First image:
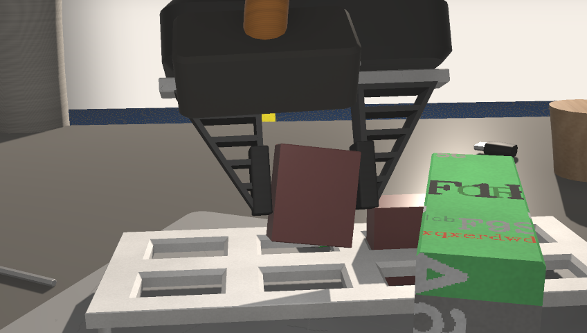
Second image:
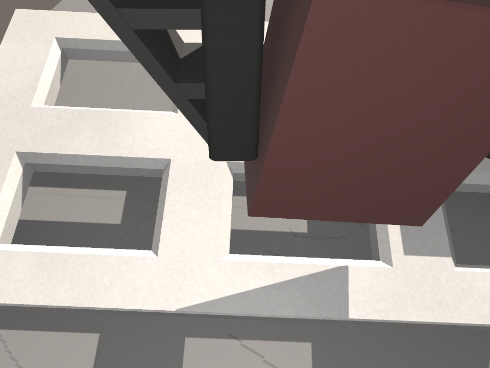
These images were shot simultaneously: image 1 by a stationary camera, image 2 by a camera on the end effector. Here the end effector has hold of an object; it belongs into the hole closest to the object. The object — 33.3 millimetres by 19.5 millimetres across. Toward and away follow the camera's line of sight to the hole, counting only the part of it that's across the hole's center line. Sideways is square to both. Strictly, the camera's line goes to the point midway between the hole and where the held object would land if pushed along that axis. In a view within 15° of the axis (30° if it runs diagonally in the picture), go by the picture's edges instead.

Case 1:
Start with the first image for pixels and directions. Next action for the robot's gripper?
Swing the object's rear end 6° left and 16° towards the camera, pivoting on its bottom. Roll it 4° clockwise, as seen from its rear end. Shift the object 1.7 mm left. Then slide it straight in.
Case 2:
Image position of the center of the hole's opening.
(303, 277)
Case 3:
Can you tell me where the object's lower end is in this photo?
(307, 242)
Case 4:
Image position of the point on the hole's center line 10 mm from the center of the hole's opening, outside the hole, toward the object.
(303, 255)
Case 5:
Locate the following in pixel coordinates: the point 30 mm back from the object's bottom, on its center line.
(314, 170)
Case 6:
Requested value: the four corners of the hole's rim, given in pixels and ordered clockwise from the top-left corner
(262, 268), (340, 265), (347, 285), (264, 289)
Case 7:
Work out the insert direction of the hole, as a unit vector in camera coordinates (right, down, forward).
[0.01, 0.96, 0.27]
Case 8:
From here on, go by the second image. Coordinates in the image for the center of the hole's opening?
(304, 211)
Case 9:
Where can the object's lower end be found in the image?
(327, 182)
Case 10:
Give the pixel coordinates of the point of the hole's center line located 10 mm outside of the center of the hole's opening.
(312, 194)
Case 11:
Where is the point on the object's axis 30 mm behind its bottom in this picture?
(397, 42)
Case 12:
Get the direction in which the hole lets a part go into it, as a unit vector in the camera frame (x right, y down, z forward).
[-0.03, 0.43, 0.90]
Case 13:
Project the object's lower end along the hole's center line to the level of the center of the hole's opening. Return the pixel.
(312, 211)
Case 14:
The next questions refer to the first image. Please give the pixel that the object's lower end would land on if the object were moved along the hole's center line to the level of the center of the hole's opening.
(308, 276)
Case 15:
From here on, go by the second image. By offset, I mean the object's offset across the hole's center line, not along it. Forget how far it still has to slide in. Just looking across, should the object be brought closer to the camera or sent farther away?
closer
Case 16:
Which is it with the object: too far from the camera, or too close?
Too far from the camera, 0.9 mm.
